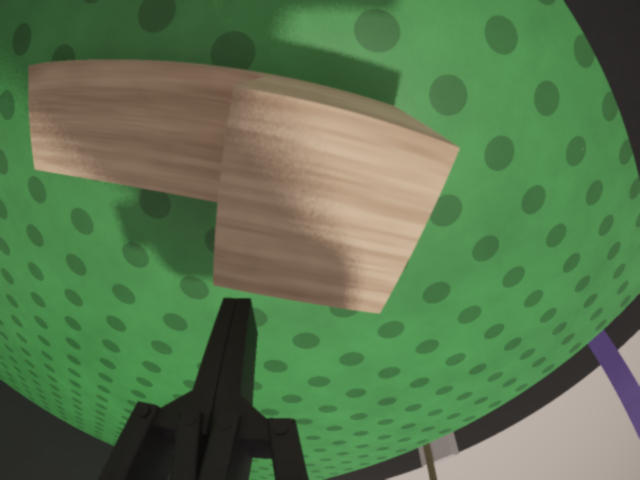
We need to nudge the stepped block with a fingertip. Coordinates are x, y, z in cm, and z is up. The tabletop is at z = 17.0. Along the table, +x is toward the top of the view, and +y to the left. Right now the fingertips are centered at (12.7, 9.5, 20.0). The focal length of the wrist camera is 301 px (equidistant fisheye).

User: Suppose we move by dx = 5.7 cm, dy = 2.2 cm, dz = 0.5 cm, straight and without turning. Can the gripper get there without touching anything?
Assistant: Yes.

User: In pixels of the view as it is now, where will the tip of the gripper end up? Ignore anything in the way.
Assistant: (144, 196)

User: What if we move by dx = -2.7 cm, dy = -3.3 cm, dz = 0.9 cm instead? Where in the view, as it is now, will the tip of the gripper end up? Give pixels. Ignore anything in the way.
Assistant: (323, 371)

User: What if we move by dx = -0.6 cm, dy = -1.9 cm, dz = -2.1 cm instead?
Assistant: (290, 292)

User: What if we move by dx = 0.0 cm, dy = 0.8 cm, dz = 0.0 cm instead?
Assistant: (223, 316)

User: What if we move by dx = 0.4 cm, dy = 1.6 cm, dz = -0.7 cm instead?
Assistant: (207, 296)

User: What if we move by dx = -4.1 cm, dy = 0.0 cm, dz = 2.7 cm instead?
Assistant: (250, 418)

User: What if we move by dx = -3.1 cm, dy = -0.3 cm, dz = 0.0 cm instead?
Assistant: (259, 359)
